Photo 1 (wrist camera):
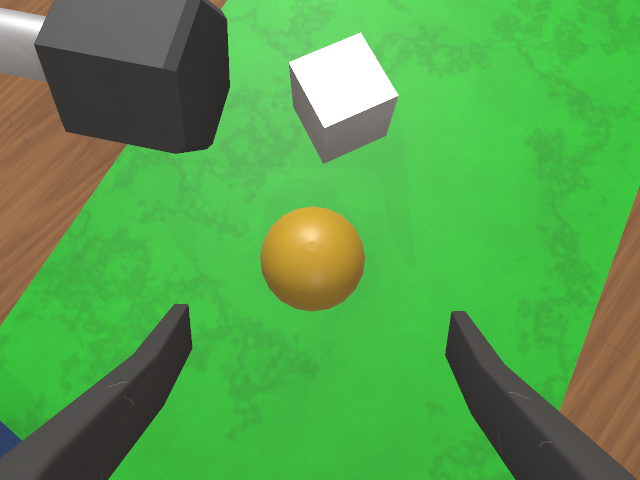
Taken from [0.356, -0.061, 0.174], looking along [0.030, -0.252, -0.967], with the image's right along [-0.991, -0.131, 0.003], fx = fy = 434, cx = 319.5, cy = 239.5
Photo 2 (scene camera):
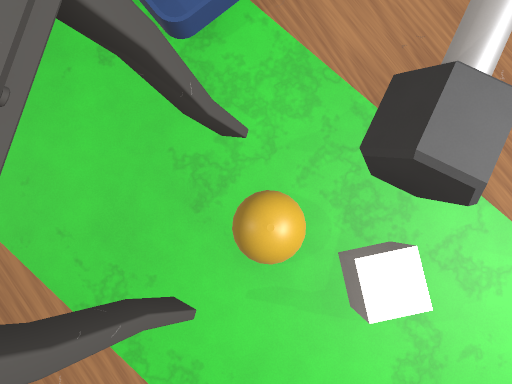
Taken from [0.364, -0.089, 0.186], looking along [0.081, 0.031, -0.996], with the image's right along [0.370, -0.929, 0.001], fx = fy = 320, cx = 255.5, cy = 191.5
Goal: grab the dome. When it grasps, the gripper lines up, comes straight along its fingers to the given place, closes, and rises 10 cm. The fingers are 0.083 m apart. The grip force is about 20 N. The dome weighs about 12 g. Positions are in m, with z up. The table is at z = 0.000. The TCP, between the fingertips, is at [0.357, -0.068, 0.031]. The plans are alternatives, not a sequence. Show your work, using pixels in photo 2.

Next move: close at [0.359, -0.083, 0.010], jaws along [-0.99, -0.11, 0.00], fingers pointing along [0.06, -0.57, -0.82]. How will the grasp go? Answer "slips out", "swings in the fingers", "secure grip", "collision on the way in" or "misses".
Open fingertips: [219, 300] and [261, 153]
Their height above the table: 0.010 m
Way in: clear.
The fingers overlap it by 0.004 m from their tips.
They meet a corner or a slope.
That's too steep for friction to hold.
Answer: slips out

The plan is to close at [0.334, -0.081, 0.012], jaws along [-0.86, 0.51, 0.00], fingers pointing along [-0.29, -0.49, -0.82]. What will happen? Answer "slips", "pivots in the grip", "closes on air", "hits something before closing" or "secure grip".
Open fingertips: [158, 315] and [281, 218]
Their height above the table: 0.012 m
Way in: a finger hits the dome at [268, 201].
Answer: hits something before closing
